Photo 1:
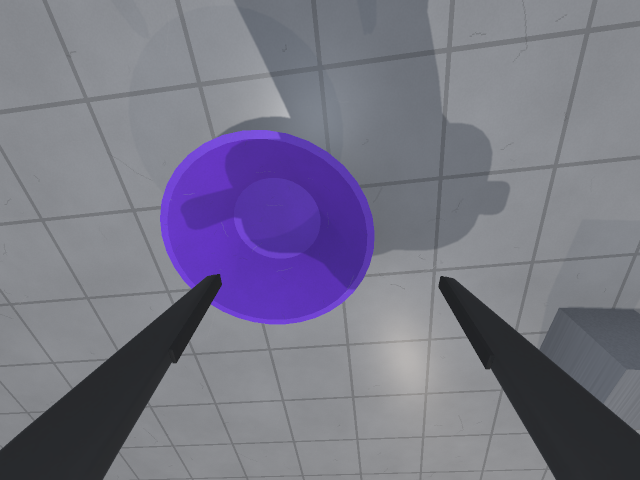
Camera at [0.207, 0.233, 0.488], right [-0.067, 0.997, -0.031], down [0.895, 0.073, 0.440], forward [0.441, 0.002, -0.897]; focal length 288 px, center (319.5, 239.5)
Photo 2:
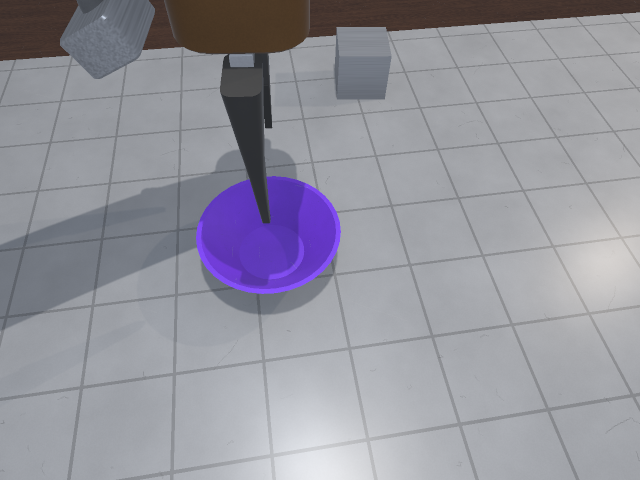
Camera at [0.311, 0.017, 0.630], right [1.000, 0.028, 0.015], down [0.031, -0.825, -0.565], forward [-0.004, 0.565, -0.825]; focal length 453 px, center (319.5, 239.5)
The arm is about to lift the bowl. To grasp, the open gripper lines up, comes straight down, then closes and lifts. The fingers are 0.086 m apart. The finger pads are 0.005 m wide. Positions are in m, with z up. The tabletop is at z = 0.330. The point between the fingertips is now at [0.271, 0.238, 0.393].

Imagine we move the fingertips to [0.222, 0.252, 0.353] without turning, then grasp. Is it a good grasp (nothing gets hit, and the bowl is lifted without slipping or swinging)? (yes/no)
no

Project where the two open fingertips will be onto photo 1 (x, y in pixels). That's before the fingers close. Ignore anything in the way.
[273, 141] and [468, 140]
